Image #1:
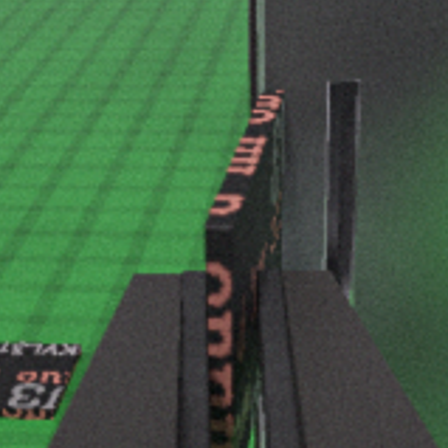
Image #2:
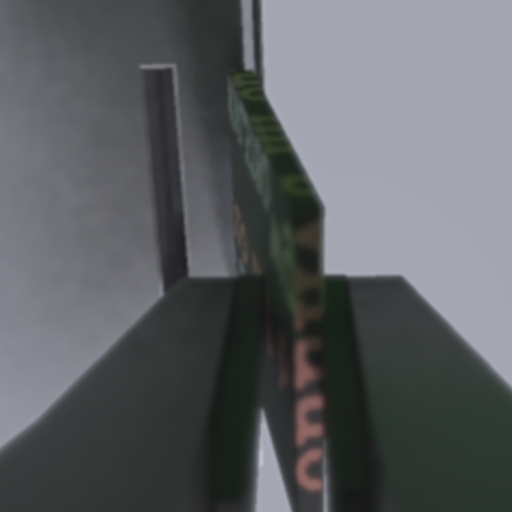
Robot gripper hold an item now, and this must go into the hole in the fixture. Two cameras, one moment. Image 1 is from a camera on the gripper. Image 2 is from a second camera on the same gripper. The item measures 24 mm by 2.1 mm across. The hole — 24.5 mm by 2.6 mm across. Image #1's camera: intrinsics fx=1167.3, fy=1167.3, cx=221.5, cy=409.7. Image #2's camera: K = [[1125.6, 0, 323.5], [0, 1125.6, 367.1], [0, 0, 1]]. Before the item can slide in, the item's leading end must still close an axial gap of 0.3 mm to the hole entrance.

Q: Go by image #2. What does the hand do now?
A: Swing the item's tail end 10° left and 2° away from the camera, pivoting on its leading end. Shift the item 0.0066 m left and 0.0017 m away from the camera. Then guide it straight in.
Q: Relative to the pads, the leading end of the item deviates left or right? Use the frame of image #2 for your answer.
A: Left
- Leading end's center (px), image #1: (271, 210)
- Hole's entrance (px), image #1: (340, 205)
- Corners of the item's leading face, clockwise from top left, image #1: (262, 90), (284, 91), (280, 318), (260, 317)
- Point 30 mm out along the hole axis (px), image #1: (379, 353)
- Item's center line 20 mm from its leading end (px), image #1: (243, 301)
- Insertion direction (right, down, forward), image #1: [-0.01, -0.53, 0.85]
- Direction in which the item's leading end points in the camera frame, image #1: [0.16, -0.53, 0.83]
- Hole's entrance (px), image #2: (168, 203)
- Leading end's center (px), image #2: (244, 201)
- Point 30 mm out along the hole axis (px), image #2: (126, 370)
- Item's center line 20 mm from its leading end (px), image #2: (279, 298)
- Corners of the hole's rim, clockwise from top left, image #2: (142, 68), (172, 68), (192, 322), (165, 322)
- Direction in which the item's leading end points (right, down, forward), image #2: [-0.19, -0.49, 0.85]
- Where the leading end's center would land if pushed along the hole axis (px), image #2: (244, 200)
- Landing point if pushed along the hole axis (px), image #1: (271, 209)
